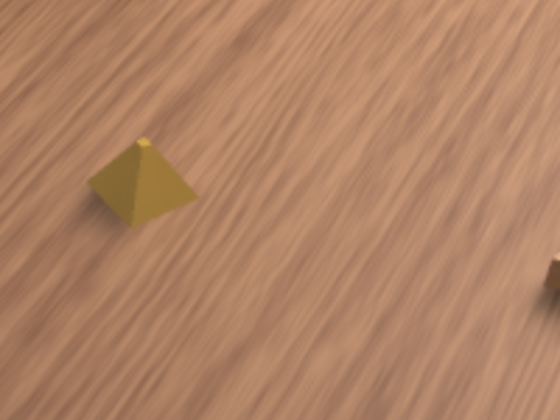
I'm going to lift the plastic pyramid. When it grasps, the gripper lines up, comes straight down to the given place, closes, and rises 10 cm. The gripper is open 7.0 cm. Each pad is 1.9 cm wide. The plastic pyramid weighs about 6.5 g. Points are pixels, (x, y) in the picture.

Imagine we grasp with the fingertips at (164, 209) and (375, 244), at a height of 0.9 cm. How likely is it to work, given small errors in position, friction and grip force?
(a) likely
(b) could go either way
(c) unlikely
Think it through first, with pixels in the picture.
Way in: a finger hits the plastic pyramid at (146, 184).
Answer: c
